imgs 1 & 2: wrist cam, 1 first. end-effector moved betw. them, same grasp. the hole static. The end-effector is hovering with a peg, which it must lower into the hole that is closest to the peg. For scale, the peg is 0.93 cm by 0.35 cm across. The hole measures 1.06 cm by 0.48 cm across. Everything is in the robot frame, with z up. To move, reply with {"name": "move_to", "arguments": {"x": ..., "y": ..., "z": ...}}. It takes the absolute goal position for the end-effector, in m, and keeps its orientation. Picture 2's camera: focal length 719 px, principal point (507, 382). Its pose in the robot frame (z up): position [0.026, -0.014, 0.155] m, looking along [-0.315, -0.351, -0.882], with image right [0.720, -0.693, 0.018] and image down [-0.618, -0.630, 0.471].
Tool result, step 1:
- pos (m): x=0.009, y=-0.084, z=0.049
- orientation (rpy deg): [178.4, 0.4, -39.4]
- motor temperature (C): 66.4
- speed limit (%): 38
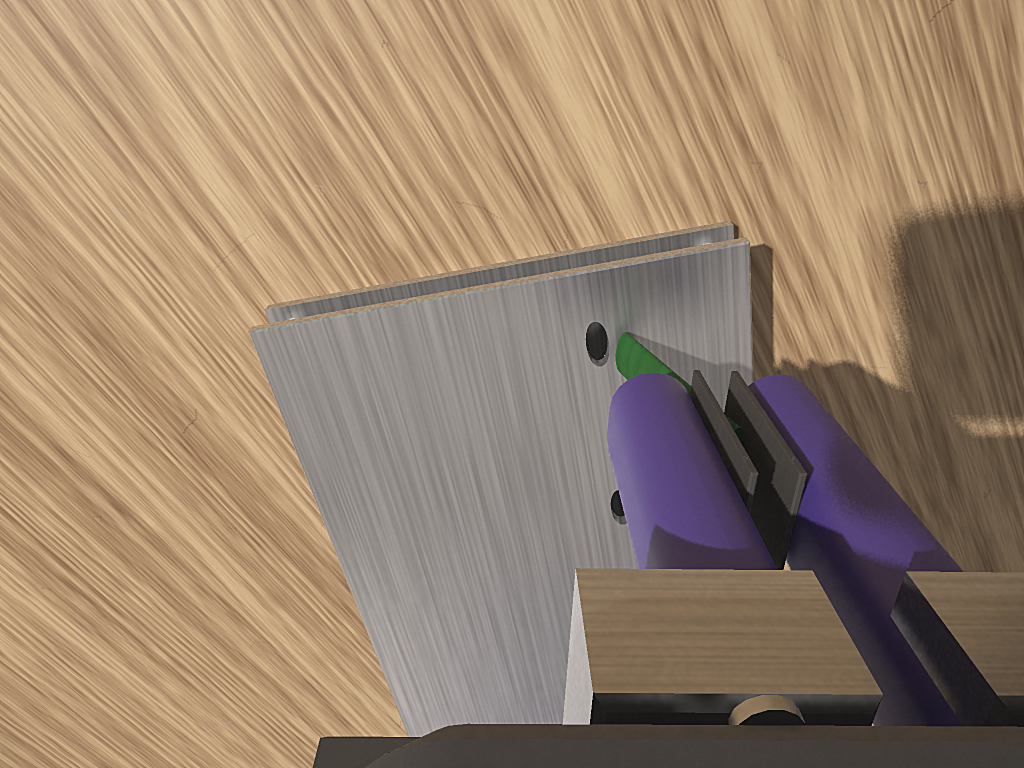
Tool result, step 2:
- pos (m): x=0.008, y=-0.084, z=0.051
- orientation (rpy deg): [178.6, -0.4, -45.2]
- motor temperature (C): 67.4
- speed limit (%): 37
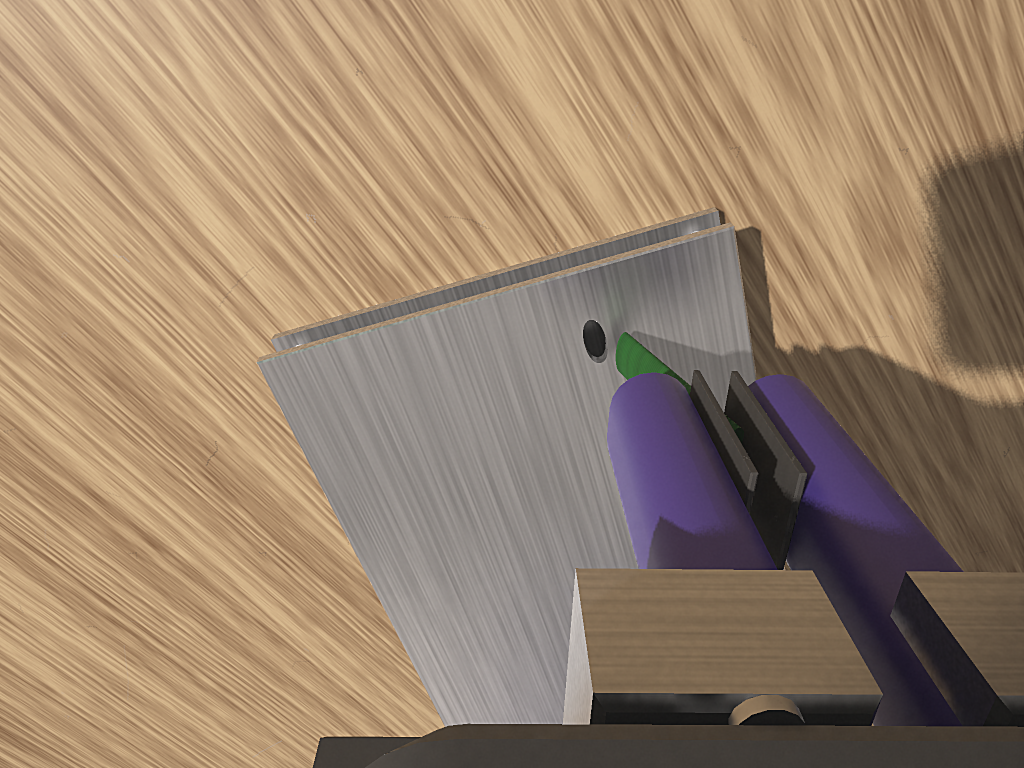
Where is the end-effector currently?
x=0.008, y=-0.084, z=0.051
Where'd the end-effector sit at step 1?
x=0.009, y=-0.084, z=0.049
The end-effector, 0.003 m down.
{"name": "move_to", "arguments": {"x": 0.008, "y": -0.084, "z": 0.048}}
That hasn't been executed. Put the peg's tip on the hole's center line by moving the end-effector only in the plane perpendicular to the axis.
{"name": "move_to", "arguments": {"x": 0.005, "y": -0.080, "z": 0.051}}
